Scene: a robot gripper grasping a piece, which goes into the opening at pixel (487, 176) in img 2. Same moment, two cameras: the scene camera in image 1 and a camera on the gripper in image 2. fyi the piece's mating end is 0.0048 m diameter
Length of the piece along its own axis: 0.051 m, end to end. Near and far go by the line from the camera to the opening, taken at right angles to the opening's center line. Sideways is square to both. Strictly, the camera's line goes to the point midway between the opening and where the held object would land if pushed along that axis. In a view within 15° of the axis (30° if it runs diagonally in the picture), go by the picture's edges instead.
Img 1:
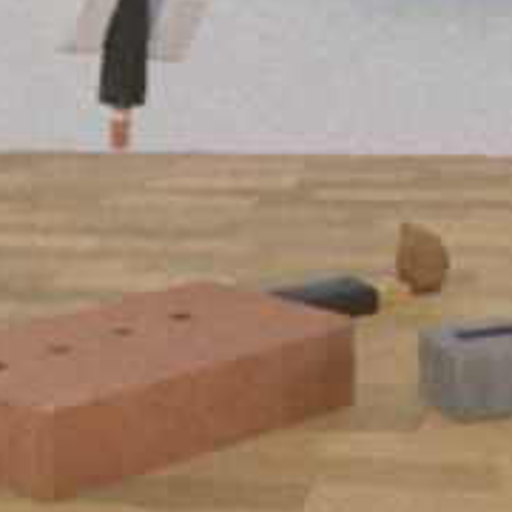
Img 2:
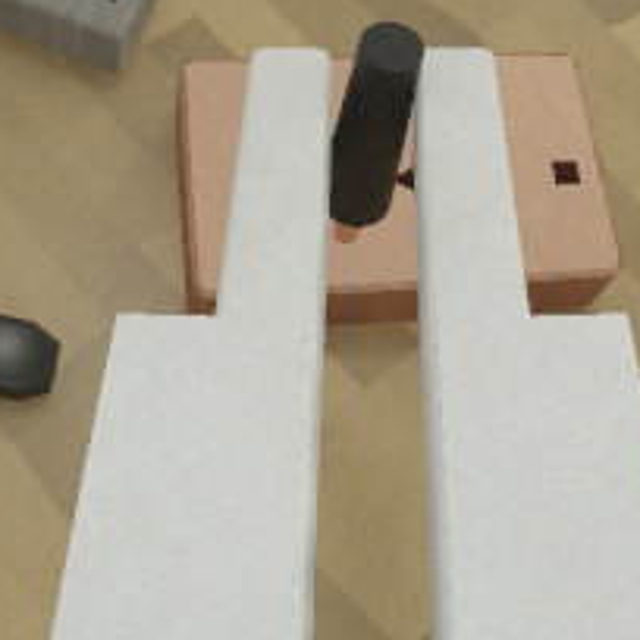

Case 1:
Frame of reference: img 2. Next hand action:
Swing the piece's back end 4.7° to the right and 6.3° toward the viewer, pivoting on its lower end. Move the piece 20 mm to the right and 45 mm away from the viewer. Then guide it straight in.
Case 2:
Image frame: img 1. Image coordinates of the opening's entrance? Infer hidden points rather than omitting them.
[60, 349]
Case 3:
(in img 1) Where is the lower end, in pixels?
[119, 147]
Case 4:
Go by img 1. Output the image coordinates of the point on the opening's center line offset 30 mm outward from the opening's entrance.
[54, 219]
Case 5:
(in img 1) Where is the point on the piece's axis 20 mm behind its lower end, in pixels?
[123, 69]
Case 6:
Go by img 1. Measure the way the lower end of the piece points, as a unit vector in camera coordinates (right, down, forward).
[-0.07, 0.98, 0.20]
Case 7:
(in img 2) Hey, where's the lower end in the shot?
[345, 232]
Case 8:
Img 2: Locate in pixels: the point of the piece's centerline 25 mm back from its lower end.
[366, 150]
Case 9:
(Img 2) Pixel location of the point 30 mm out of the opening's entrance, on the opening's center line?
[526, 108]
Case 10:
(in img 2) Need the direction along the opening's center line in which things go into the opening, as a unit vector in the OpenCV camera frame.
[-0.18, 0.57, 0.80]
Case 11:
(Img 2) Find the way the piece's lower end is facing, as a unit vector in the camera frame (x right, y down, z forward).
[-0.15, 0.68, 0.72]
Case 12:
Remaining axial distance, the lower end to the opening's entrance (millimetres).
37 mm
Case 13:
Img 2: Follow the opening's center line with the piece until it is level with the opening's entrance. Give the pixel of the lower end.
[315, 307]
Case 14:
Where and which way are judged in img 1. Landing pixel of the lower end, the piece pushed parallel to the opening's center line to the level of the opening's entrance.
[124, 292]
